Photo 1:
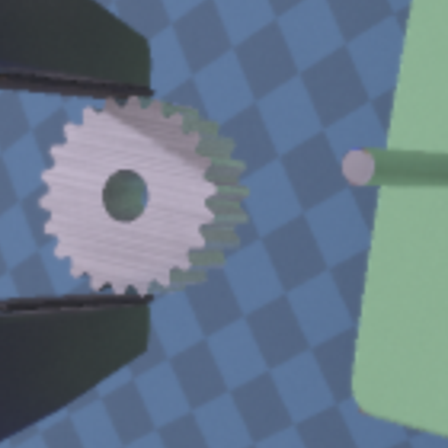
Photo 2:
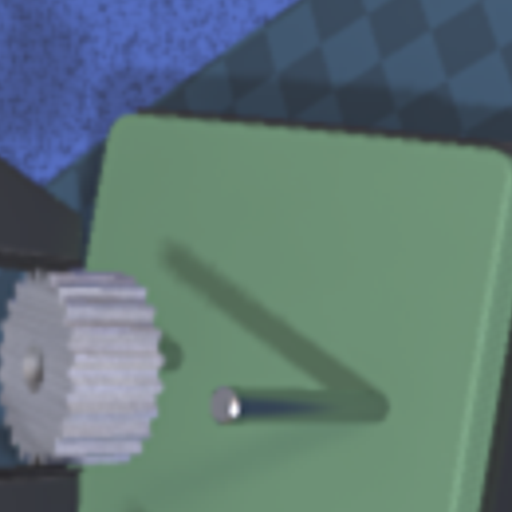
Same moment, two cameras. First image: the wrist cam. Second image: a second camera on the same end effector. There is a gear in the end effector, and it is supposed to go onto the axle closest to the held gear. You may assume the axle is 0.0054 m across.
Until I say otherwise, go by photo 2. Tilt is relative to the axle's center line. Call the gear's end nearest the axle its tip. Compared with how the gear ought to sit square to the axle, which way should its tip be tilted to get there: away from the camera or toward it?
Away from the camera
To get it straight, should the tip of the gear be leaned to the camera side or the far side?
Lean it 15° to the far side.
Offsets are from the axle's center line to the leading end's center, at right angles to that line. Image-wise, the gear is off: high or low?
High
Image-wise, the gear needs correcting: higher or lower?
Lower
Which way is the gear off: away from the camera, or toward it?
toward
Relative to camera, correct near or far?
Far
